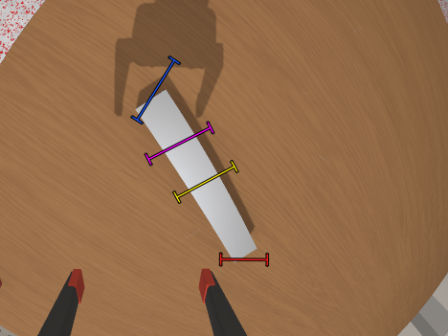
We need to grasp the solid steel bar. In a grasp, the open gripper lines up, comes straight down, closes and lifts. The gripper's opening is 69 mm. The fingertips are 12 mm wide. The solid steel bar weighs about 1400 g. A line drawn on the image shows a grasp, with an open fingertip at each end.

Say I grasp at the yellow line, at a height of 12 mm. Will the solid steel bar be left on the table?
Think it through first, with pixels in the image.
Open fingertips: (176, 197) and (234, 166)
Way in: clear.
The fingers overlap it by 15 mm from their tips.
Width at the pads: 33 mm
Once gripped, the pads press on it head-on.
Weight: about 1400 g
Center of mass: (205, 185), 2 mm horizontally from the middle of where it's gripped
The pads can hold that.
Answer: No.
